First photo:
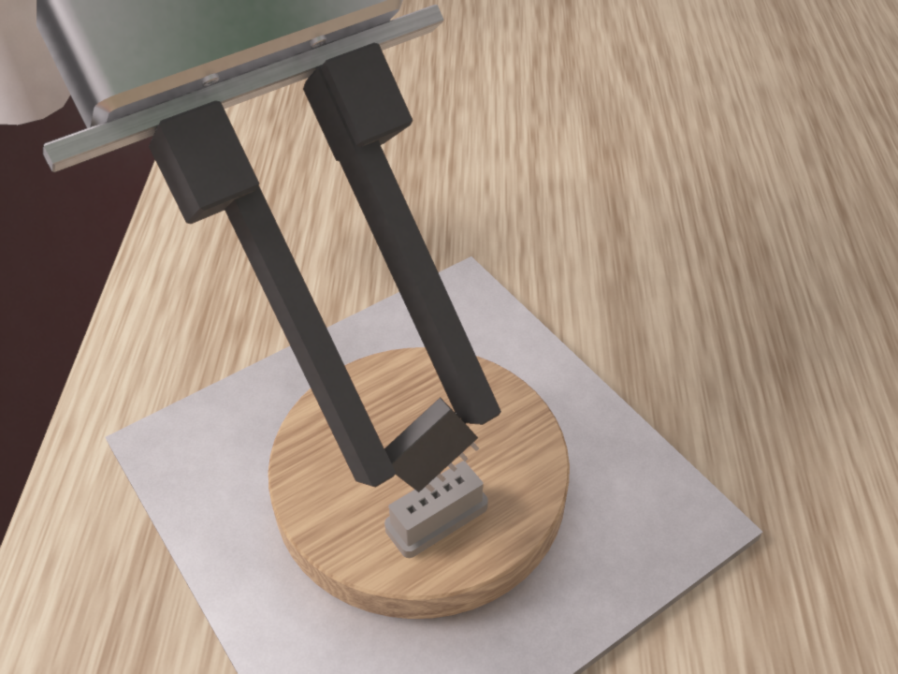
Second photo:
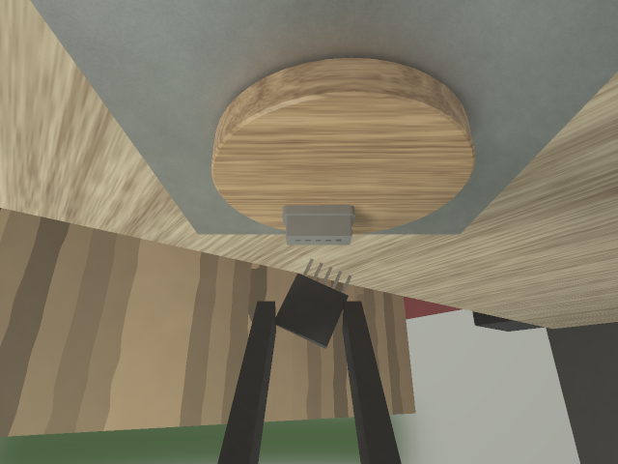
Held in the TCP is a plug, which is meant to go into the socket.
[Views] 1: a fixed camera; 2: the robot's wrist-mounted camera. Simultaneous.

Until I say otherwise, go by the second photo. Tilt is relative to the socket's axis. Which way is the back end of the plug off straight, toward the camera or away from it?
Toward the camera, by 2°.
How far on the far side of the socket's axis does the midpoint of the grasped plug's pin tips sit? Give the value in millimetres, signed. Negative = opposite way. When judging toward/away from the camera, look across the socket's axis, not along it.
3
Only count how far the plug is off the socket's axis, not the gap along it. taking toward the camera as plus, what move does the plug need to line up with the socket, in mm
+3 mm
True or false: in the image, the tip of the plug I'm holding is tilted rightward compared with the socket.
True
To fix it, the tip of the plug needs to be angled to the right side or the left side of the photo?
It needs to be angled to the left side.
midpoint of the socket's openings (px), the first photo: [436, 494]
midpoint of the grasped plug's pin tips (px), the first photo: [454, 468]
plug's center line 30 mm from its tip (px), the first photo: [420, 438]
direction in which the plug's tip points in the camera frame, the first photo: [0.35, 0.43, 0.83]
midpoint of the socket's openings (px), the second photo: [318, 240]
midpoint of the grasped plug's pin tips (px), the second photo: [331, 267]
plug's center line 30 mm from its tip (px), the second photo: [305, 324]
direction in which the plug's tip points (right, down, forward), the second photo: [0.42, -0.83, 0.37]
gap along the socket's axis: 13 mm
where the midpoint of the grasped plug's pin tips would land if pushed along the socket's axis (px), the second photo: [330, 242]
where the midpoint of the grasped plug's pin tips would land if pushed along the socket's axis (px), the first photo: [454, 490]
